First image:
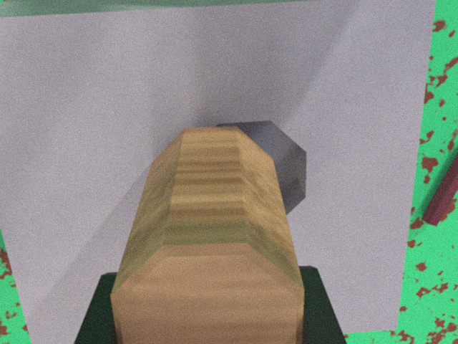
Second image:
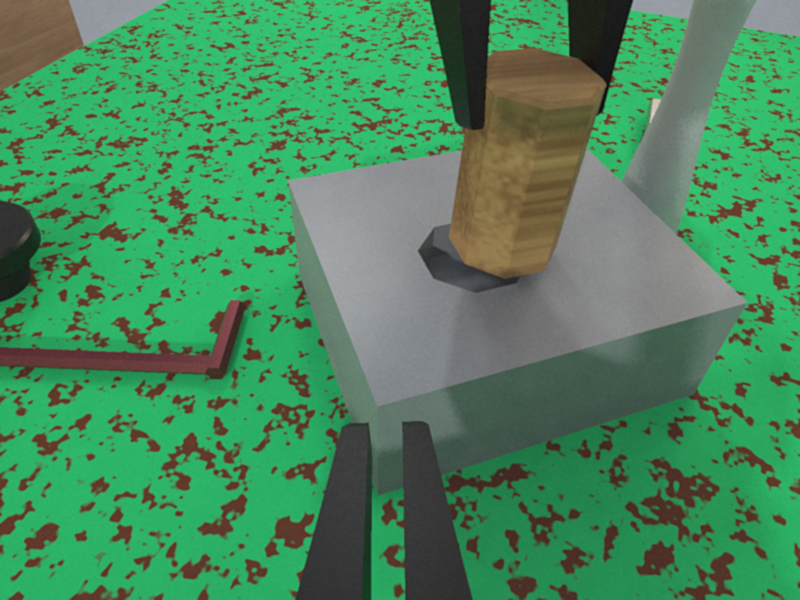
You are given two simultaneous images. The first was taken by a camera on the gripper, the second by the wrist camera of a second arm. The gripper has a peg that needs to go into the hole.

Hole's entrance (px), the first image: [246, 179]
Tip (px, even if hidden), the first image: [213, 180]
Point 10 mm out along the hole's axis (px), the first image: [249, 197]
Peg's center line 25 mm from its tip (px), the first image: [211, 234]
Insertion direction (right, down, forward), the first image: [-0.05, -0.41, 0.91]
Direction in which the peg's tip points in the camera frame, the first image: [-0.01, -0.41, 0.91]
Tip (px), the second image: [501, 245]
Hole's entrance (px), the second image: [473, 253]
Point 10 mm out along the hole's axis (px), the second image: [477, 226]
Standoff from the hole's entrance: 1.8 mm
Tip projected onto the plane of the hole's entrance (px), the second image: [500, 250]
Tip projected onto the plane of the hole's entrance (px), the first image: [213, 177]
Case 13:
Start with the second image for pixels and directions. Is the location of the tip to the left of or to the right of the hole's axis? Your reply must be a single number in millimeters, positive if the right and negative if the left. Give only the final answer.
7.7
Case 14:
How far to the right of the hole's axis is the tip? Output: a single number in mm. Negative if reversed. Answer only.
7.7
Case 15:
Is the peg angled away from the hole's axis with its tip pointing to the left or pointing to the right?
Left
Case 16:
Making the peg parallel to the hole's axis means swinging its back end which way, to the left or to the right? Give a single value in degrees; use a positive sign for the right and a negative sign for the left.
-2.2
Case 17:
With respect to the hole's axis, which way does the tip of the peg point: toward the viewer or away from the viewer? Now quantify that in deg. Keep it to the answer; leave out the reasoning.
Toward, 0.8 deg
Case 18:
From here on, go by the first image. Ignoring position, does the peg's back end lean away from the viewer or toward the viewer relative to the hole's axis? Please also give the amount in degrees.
Toward, 0.7 deg
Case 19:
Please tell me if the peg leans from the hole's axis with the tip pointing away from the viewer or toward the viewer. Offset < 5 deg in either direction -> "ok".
ok
